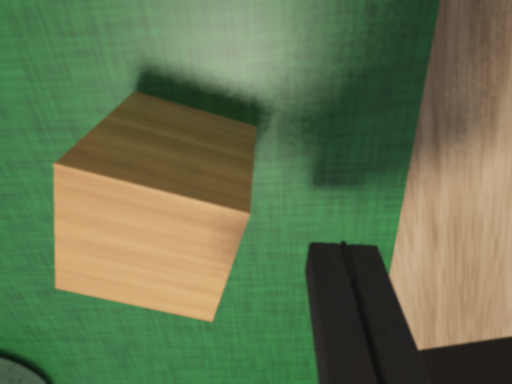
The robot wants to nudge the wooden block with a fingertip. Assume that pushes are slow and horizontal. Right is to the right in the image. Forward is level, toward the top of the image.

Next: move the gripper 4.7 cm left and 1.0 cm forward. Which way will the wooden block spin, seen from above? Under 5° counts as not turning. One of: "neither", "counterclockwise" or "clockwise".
neither

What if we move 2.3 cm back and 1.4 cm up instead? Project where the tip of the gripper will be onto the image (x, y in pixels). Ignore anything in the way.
(338, 328)

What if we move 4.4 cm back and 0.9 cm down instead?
(324, 315)

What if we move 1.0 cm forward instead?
(343, 235)

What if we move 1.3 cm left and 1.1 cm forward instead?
(308, 231)

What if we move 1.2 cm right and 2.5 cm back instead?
(360, 303)

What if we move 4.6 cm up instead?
(369, 378)

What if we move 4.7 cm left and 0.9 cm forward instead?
(211, 234)

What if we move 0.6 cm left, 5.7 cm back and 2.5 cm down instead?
(305, 305)
